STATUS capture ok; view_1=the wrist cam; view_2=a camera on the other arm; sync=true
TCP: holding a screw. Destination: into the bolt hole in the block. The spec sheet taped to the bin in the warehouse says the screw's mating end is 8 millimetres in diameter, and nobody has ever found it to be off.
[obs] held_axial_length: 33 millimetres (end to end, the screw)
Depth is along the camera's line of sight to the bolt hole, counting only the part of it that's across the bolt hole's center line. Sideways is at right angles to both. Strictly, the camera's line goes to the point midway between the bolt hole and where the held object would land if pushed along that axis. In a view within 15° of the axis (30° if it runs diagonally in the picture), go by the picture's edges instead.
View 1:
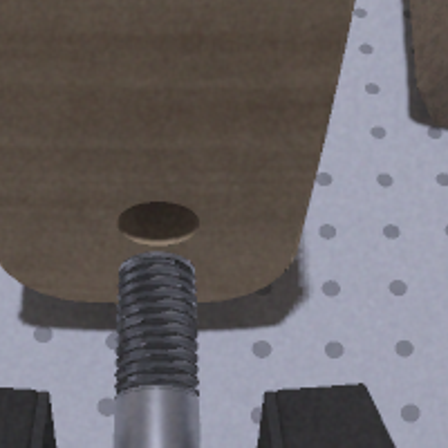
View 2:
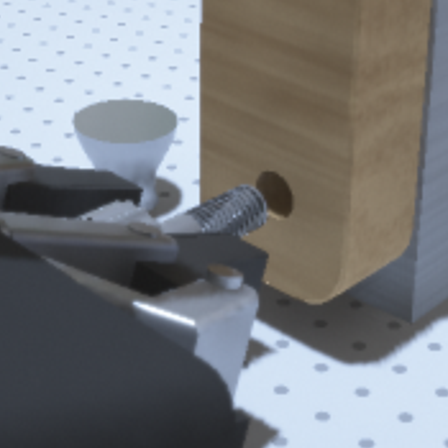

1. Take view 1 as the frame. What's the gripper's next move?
It's lined up and straight, so push it straight in.
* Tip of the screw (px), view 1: (157, 269)
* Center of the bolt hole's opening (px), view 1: (158, 224)
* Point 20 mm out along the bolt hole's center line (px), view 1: (158, 399)
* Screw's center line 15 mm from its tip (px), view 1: (156, 404)
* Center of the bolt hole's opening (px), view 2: (274, 194)
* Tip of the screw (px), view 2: (251, 205)
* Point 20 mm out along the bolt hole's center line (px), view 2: (190, 235)
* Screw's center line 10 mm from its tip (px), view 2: (209, 226)
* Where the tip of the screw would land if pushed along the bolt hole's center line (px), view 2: (273, 194)
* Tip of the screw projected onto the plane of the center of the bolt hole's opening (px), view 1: (157, 224)

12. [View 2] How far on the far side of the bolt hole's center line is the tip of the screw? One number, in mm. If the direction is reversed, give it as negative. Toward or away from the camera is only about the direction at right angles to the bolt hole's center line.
0

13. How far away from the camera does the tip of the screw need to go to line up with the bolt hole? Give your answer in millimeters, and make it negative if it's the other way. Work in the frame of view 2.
0
